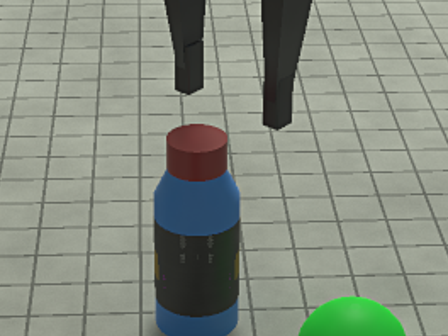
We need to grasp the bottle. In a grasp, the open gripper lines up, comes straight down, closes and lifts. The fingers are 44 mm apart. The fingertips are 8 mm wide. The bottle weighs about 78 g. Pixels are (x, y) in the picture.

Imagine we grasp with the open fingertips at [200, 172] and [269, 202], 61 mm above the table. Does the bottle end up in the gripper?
No.
